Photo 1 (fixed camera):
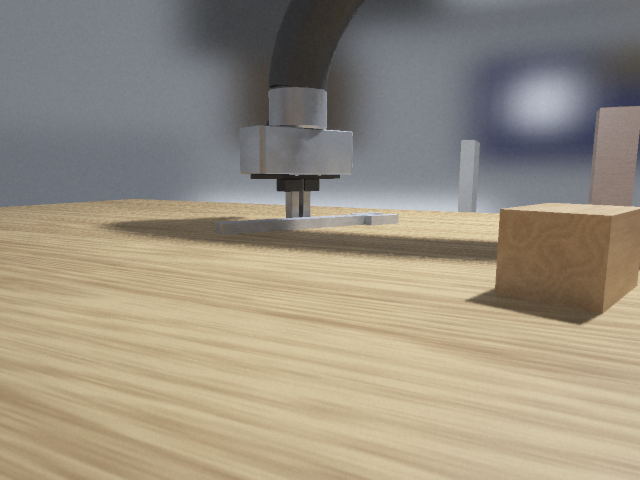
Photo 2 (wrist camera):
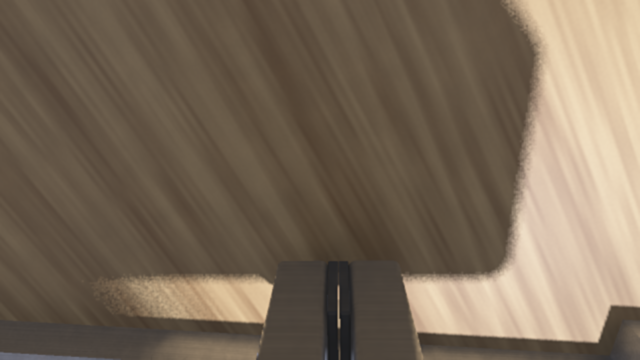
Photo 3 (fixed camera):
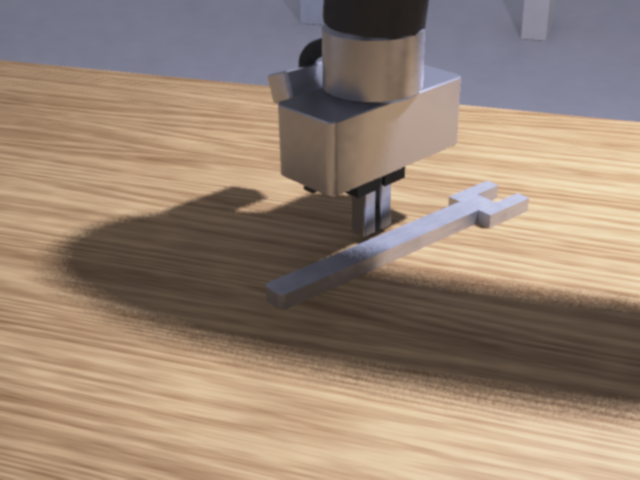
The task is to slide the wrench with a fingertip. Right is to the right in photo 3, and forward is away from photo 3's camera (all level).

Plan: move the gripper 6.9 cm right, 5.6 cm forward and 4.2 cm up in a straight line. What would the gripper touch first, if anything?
Nothing
